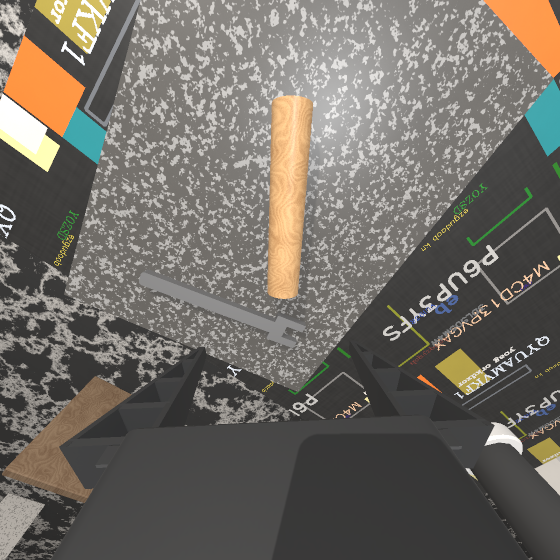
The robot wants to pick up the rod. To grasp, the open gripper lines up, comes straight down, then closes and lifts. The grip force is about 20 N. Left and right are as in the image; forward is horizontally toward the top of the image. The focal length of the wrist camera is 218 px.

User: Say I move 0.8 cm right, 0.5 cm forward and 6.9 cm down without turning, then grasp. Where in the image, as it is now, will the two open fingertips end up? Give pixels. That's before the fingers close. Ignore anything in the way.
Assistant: [237, 292] and [332, 288]

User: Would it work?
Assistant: No.

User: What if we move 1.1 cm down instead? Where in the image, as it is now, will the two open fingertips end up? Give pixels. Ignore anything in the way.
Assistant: [210, 339] and [343, 334]

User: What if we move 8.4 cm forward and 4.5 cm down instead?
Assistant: [209, 190] and [341, 187]

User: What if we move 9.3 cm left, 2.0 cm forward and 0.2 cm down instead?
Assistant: [23, 321] and [179, 315]

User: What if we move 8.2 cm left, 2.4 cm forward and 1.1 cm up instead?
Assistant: [11, 329] and [189, 322]
